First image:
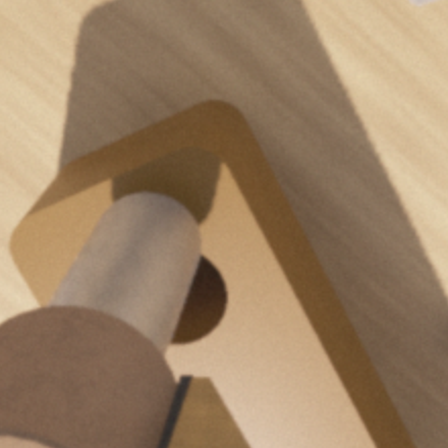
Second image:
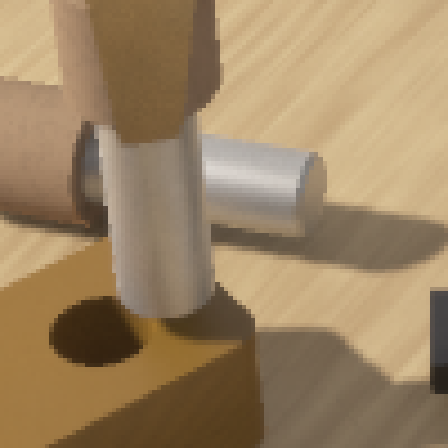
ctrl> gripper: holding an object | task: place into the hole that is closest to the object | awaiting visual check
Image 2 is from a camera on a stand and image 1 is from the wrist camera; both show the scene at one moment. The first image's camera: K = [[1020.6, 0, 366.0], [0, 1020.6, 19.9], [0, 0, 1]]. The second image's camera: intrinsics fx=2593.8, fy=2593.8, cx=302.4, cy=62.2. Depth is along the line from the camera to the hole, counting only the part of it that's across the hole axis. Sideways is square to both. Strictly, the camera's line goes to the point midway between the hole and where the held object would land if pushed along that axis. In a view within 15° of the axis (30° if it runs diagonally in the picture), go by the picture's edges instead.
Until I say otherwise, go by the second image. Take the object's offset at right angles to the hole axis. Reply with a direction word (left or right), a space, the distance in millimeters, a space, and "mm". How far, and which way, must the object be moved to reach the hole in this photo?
left 12.9 mm
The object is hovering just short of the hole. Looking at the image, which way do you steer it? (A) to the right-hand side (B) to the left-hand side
B
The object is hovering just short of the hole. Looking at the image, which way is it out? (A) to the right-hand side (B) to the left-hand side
A
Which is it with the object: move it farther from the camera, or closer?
Move it closer to the camera, 3.2 mm.
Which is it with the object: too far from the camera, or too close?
Too far from the camera, 3.2 mm.
